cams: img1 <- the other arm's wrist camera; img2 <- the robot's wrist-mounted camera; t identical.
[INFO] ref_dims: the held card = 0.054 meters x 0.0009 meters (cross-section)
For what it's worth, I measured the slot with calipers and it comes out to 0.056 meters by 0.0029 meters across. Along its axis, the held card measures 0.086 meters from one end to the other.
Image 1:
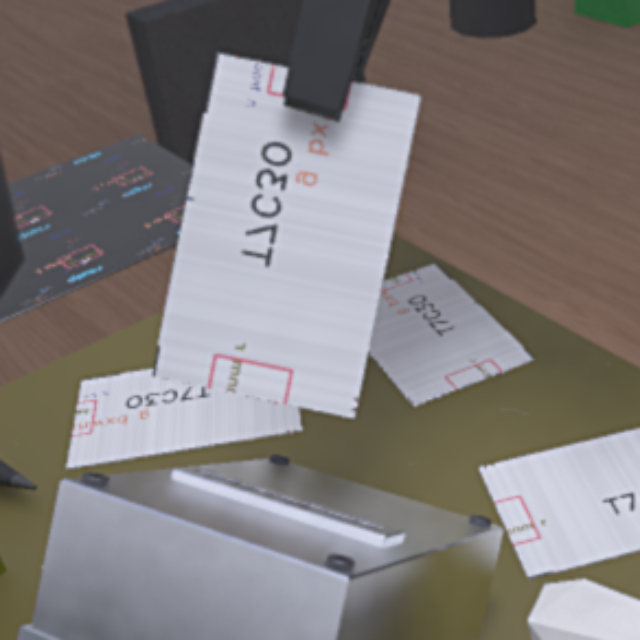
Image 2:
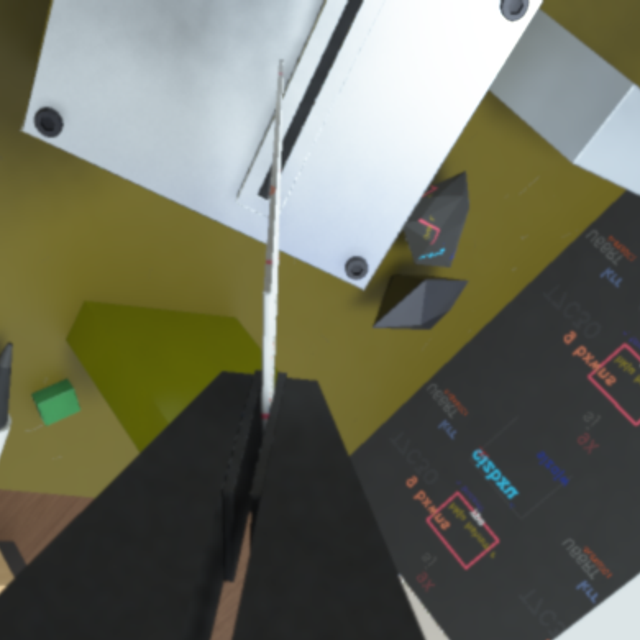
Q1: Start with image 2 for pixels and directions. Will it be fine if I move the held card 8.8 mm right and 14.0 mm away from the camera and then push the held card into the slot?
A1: No. That move goes the wrong way. Twist the held card 24 degrees clockwise, as seen from its rear end. Shift the held card 8.8 mm right and 14.0 mm toward the camera. Then push it straight in.
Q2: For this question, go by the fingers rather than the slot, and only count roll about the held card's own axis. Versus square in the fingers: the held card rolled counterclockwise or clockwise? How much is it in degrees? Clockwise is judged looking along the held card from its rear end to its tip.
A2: 0 degrees
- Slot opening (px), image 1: [286, 498]
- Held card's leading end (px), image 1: [253, 397]
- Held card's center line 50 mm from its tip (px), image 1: [291, 210]
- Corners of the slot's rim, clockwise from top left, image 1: [194, 471], [201, 470], [383, 528], [378, 529]
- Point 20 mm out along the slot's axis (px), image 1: [301, 423]
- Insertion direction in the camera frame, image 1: [-0.21, 0.98, 0.05]
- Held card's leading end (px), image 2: [277, 195]
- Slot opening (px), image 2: [313, 90]
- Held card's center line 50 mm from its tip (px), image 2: [271, 322]
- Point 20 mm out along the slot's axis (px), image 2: [316, 122]
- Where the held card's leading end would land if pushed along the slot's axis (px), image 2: [278, 154]
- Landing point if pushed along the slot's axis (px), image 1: [235, 481]
